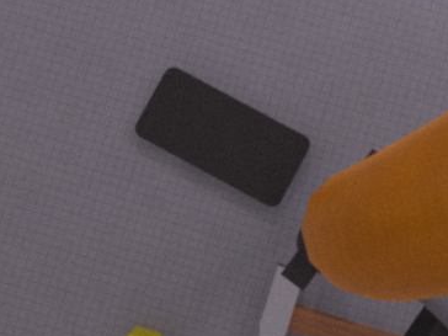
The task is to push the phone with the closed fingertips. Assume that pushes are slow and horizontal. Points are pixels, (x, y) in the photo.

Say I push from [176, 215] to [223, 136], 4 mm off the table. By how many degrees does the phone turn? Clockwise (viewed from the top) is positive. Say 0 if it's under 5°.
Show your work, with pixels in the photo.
In the photo, it goes mostly up.
The center of mass is at [222, 136].
The push's line passes through the center of mass.
Pushing up, through the center of mass, slides it with almost no turn.
Answer: 0
